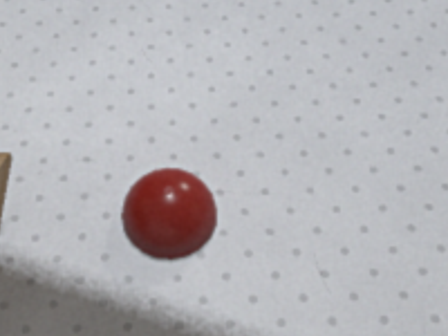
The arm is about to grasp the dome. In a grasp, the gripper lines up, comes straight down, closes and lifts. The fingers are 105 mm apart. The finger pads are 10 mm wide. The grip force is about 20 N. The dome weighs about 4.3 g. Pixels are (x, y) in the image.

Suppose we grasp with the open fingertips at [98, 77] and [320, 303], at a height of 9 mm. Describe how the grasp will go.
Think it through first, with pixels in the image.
Way in: clear.
The fingers overlap it by 4 mm from their tips.
They meet a corner or a slope.
That's too steep for friction to hold.
Answer: It slips out of the fingers as they lift.
